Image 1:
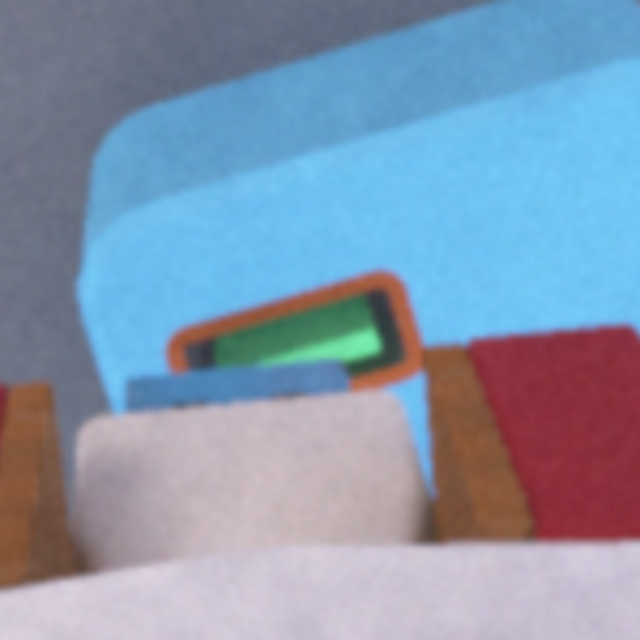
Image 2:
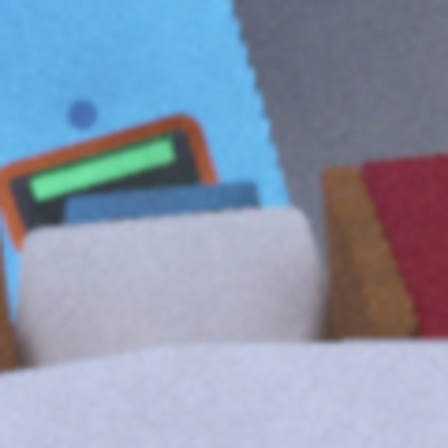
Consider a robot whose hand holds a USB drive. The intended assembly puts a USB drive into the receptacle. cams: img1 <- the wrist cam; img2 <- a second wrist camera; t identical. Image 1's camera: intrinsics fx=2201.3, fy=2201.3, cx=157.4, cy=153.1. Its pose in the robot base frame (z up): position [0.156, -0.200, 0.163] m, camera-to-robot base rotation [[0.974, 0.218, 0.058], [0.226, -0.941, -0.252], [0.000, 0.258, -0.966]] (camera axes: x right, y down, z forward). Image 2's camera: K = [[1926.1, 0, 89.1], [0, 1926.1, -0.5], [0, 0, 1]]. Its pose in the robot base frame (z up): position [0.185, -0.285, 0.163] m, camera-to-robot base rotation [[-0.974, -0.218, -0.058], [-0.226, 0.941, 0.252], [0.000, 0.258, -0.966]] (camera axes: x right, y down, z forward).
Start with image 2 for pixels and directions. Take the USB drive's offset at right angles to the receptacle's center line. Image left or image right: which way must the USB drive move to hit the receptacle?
Image left
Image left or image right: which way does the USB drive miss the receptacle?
Image right
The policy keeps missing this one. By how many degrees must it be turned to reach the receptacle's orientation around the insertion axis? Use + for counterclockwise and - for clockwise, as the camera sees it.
11.6°
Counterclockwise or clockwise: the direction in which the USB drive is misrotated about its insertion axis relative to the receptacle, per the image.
clockwise
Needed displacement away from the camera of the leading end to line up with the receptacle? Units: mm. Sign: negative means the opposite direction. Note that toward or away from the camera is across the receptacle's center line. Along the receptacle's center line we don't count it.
0.1
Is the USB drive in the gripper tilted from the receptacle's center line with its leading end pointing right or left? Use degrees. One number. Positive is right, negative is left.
0.3
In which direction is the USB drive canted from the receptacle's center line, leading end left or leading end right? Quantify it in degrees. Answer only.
Right, 0.3 deg
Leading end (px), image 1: (238, 403)
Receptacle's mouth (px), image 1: (295, 353)
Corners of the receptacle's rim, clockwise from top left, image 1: (180, 345), (386, 284), (410, 362), (205, 422)
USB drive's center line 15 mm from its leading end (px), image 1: (250, 519)
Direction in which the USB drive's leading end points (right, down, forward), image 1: [-0.01, -0.26, 0.96]
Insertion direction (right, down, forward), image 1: [0.00, -0.26, 0.97]
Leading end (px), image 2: (164, 220)
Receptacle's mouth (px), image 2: (106, 186)
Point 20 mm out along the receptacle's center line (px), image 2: (109, 310)
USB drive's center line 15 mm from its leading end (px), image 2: (172, 318)
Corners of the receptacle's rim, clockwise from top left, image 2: (5, 178), (185, 125), (207, 193), (28, 245)
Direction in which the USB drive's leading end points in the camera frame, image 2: [0.01, -0.25, 0.97]
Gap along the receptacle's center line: 7.1 mm
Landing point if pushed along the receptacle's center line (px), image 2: (160, 181)
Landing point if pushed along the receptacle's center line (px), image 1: (234, 359)
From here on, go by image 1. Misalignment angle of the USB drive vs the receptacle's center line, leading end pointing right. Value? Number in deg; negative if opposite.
-0.3
